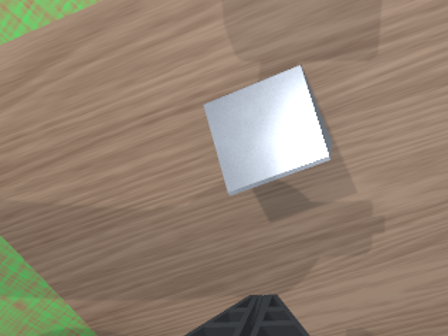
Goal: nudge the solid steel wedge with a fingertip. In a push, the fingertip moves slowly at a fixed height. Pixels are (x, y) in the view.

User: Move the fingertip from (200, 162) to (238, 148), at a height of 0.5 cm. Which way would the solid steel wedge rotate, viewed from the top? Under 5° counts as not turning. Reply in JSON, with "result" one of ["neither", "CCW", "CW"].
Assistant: {"result": "neither"}
